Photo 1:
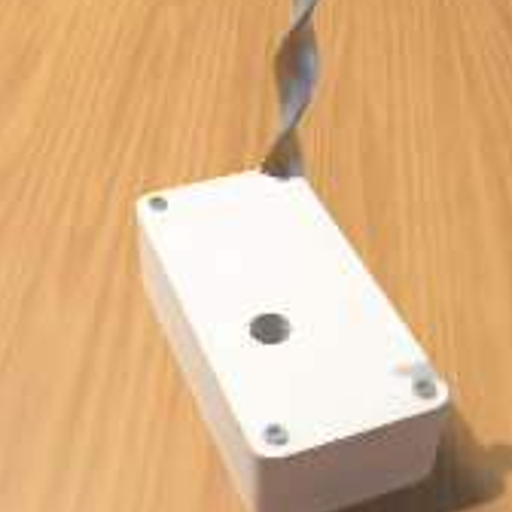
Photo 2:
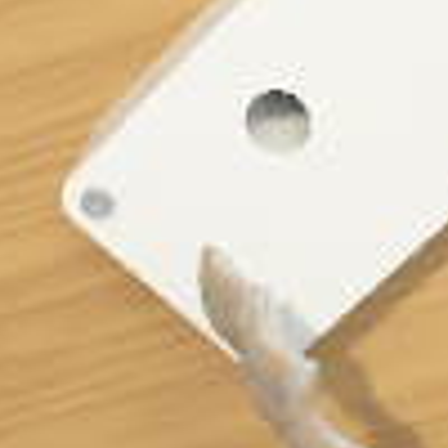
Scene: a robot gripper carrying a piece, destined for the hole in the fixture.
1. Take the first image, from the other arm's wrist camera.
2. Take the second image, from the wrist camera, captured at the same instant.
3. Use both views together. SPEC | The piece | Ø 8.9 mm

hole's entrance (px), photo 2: (278, 122)
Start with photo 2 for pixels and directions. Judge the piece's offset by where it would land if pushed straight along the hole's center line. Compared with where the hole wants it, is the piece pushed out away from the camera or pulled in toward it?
Pushed out
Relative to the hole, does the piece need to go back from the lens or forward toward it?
Forward toward the lens, 3.8 mm.
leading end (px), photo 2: (221, 272)
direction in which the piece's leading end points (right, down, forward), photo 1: [-0.11, 0.92, 0.38]
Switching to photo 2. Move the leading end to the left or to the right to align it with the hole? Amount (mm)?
right, 2.1 mm
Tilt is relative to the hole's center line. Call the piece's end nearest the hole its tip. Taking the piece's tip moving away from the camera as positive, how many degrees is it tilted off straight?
8°
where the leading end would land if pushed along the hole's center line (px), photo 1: (276, 341)
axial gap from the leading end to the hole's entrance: 47.2 mm
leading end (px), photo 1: (281, 175)
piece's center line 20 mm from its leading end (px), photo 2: (258, 336)
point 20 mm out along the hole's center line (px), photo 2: (265, 172)
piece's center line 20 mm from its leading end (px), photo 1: (294, 76)
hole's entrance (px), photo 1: (270, 328)
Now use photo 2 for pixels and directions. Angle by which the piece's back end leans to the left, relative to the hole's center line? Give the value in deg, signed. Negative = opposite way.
-19
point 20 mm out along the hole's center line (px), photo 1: (271, 263)
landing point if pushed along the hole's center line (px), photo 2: (259, 140)
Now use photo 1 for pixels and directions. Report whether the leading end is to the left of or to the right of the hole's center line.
right
